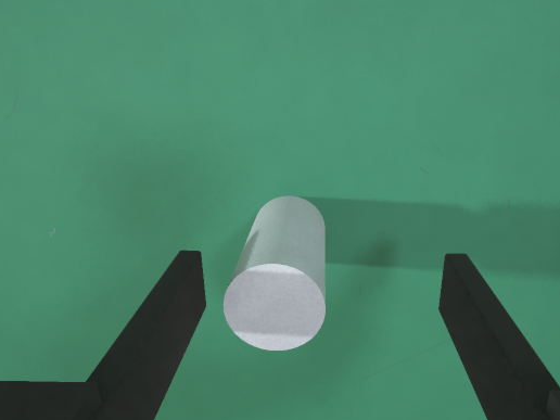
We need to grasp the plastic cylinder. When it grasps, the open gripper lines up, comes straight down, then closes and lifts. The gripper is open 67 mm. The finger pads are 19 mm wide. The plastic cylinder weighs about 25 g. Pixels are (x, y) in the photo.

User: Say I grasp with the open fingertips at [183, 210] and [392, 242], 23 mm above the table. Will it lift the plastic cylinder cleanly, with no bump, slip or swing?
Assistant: Yes.
